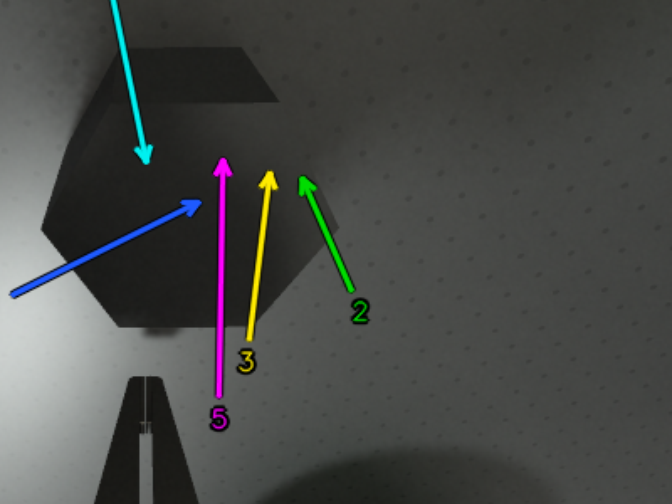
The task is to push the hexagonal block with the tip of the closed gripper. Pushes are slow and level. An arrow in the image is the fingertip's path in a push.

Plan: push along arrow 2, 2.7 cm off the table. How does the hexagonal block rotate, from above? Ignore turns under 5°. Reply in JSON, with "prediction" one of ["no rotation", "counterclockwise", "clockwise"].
{"prediction": "counterclockwise"}
